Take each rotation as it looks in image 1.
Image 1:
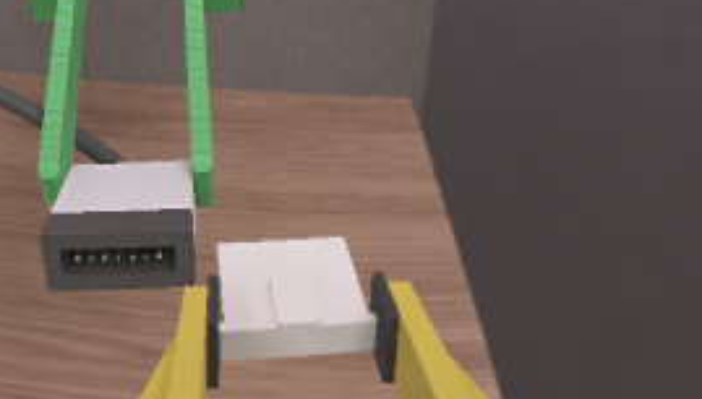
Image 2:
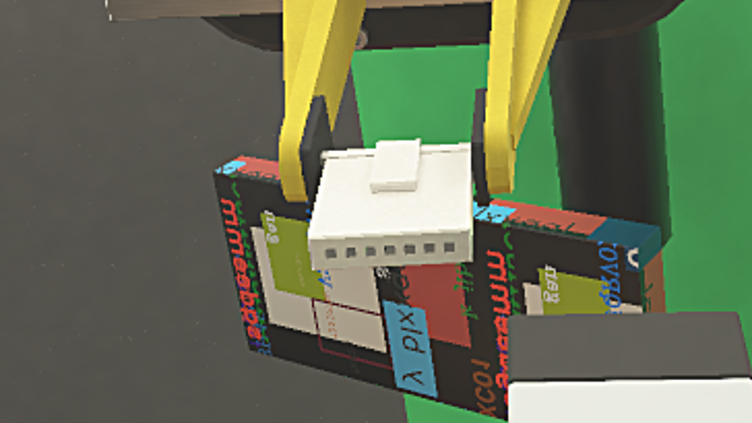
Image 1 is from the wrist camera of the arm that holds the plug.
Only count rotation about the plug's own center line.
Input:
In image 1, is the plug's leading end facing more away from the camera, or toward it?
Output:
Away
